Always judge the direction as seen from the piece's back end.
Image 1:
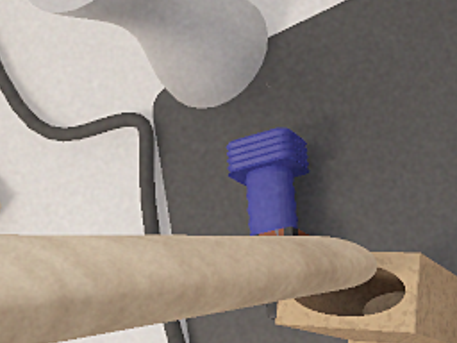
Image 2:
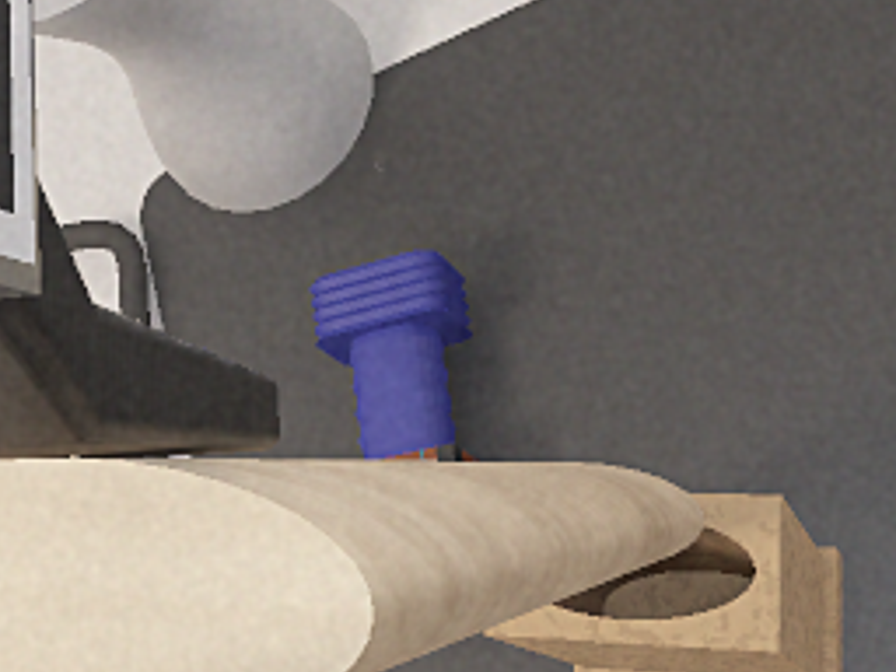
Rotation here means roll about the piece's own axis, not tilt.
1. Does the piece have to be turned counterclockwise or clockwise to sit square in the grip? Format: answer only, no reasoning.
counterclockwise
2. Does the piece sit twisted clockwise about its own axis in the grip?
yes
